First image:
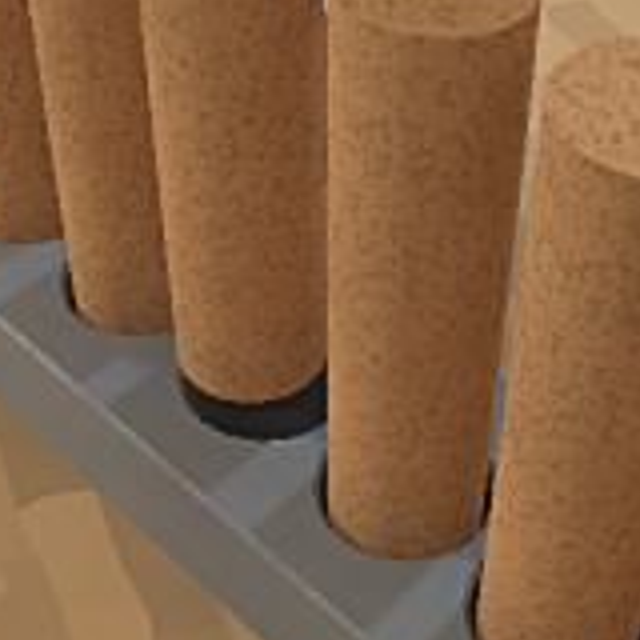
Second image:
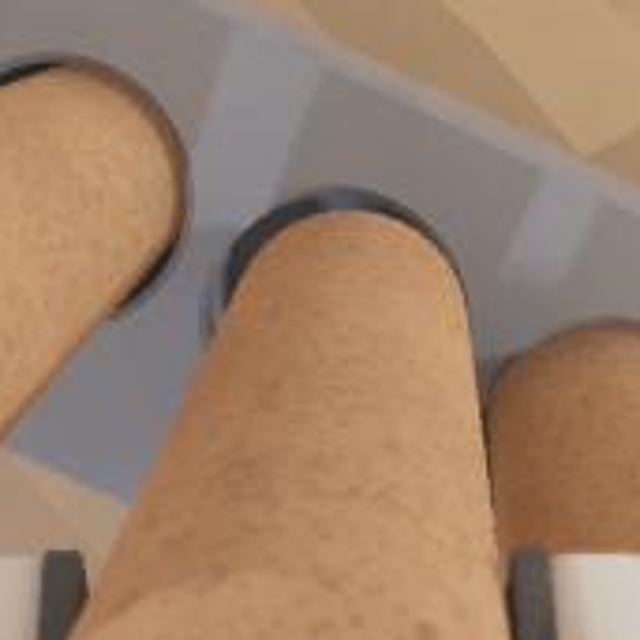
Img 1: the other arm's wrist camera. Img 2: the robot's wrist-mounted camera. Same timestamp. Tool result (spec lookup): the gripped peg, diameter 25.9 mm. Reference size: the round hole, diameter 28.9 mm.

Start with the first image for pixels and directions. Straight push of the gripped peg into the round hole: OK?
Not yet. Shift the gripped peg 2 mm right. Then guide it straight in.
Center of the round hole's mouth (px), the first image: (266, 374)
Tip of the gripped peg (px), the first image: (252, 345)
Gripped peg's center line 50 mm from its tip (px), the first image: (239, 115)
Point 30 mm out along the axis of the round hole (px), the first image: (261, 249)
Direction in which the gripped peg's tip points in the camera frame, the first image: [0.02, 0.59, 0.81]
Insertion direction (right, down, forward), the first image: [0.01, 0.58, 0.81]
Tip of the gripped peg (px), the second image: (348, 329)
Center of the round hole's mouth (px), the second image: (333, 323)
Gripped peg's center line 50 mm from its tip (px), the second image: (330, 444)
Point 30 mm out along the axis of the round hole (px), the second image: (318, 381)
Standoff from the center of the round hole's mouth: 7 mm
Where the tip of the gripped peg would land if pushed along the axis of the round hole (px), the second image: (351, 317)
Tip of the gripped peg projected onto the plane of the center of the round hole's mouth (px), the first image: (254, 374)
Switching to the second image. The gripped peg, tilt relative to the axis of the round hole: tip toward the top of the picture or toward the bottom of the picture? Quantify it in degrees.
0 degrees
